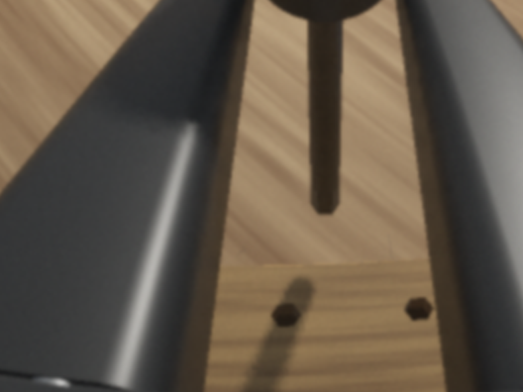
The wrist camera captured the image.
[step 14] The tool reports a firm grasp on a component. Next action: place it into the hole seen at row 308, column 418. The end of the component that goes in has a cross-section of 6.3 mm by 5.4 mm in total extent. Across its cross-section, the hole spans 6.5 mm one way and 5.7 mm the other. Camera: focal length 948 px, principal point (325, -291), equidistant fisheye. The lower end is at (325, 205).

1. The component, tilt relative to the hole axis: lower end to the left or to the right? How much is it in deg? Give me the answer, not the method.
0°
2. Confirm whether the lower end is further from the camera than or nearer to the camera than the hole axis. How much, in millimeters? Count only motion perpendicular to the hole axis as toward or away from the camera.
further, 19 mm
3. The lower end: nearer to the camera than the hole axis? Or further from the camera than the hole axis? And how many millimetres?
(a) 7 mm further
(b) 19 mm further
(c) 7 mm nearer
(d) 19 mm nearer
b
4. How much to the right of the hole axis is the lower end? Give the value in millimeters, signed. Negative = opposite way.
-22
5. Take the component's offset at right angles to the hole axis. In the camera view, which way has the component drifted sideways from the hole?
To the left
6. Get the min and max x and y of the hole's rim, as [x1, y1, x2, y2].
[404, 297, 433, 320]
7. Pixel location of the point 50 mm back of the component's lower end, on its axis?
(325, 62)
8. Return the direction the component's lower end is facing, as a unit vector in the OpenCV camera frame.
[0.00, 0.87, 0.49]
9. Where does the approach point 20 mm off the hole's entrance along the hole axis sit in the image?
(426, 268)
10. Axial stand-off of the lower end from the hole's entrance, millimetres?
10 mm
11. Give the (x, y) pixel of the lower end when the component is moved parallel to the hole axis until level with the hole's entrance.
(325, 227)
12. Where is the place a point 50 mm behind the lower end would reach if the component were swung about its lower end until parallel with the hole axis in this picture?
(325, 62)
